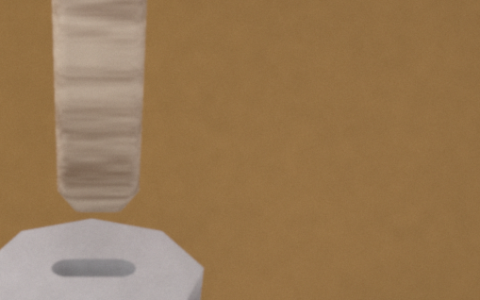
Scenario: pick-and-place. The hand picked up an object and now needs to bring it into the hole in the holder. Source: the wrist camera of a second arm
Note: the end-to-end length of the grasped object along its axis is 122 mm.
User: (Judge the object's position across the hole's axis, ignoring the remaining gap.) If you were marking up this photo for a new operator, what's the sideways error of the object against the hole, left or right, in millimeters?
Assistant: Right, 1 mm
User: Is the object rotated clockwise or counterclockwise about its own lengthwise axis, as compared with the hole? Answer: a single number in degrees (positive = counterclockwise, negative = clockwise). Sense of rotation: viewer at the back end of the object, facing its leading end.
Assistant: 0.0
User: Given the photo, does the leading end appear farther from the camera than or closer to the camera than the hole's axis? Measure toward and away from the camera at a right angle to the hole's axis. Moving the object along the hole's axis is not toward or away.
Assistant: Closer
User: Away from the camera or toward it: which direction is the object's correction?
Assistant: Away from the camera.
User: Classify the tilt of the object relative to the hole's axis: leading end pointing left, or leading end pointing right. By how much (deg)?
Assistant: 0.0°
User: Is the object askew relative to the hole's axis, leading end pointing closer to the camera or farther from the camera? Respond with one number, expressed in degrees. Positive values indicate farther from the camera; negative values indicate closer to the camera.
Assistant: -1.8
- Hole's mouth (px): (93, 267)
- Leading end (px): (98, 208)
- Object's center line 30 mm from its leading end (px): (99, 47)
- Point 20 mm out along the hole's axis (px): (93, 178)
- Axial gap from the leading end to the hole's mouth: 14 mm
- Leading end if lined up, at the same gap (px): (93, 204)
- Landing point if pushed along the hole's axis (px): (97, 272)
